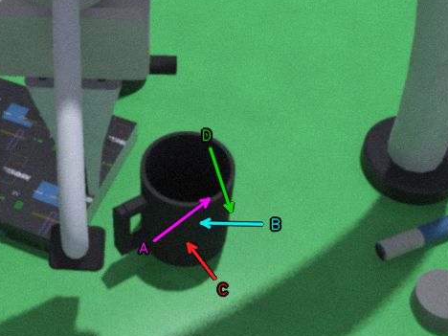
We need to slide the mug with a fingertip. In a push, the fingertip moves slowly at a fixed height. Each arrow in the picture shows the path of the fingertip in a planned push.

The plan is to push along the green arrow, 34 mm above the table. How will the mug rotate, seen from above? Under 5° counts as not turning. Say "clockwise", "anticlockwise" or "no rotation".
clockwise
